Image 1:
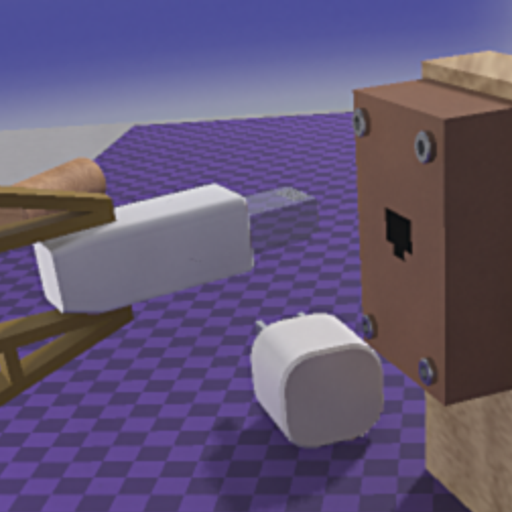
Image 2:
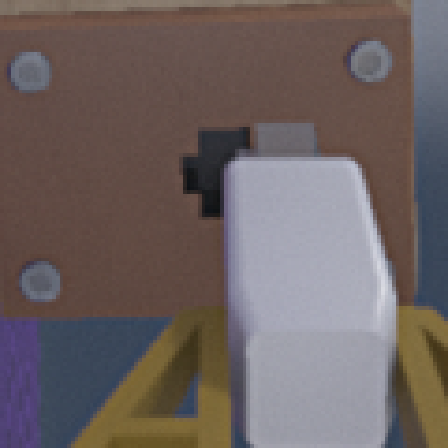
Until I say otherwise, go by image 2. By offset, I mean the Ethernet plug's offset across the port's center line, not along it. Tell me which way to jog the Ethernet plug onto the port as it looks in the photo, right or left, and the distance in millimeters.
Left, 6.2 millimeters
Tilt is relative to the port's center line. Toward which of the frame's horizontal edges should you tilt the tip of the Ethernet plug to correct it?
Toward the bottom edge
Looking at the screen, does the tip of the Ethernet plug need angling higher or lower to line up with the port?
Lower
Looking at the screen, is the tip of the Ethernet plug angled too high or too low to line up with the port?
Too high
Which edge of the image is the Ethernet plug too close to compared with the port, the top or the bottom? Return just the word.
top
